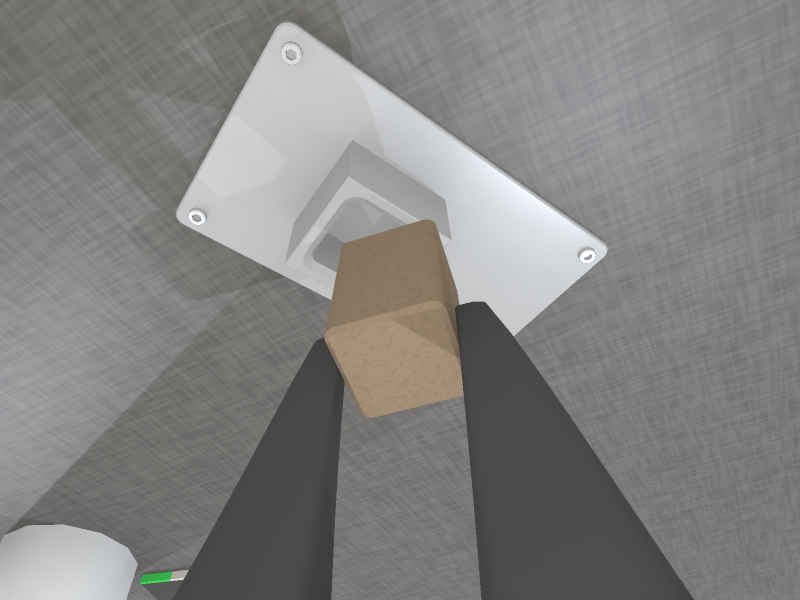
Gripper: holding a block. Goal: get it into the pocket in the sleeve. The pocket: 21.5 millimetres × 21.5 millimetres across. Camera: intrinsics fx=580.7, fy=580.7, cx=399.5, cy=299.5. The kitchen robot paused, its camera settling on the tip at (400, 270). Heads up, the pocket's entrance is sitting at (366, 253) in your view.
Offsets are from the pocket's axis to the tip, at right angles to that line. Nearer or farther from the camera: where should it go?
farther
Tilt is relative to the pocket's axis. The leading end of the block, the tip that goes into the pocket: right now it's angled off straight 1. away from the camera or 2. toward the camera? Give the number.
1
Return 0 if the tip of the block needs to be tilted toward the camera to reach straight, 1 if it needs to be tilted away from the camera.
0
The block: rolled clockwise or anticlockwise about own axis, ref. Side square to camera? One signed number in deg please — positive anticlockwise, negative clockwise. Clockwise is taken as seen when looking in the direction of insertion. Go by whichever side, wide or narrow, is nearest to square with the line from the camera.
18.2
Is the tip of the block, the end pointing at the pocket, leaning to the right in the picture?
Yes
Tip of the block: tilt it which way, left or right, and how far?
1.5° to the left
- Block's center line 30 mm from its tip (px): (400, 354)
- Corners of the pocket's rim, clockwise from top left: (354, 200), (427, 244), (378, 299), (307, 262)
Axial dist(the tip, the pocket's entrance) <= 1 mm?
No
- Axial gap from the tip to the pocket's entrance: 18.2 mm
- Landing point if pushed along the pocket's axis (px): (399, 225)
